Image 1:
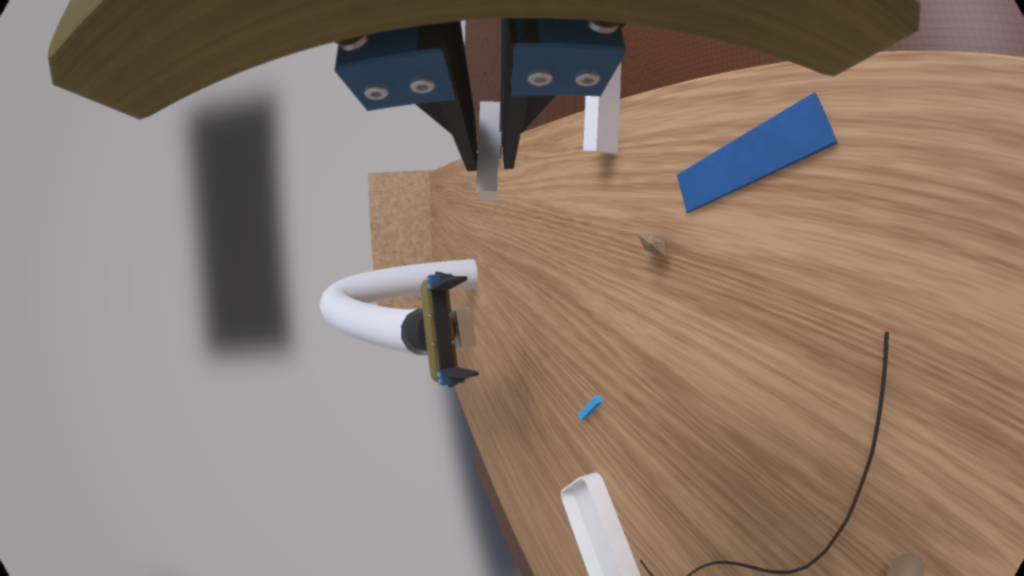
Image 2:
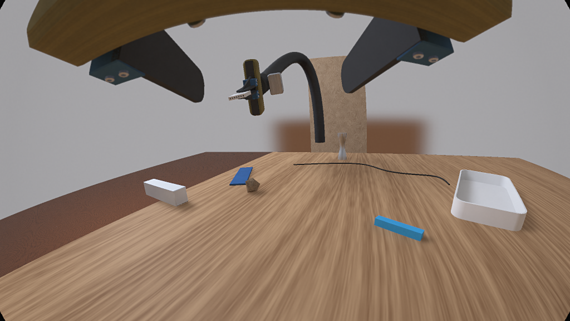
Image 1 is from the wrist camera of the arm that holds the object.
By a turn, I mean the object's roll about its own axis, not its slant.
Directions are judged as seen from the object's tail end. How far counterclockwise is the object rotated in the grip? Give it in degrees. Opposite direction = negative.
-5
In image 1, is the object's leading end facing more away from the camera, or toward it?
Away
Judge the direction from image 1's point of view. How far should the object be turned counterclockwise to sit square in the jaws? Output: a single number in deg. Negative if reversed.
5
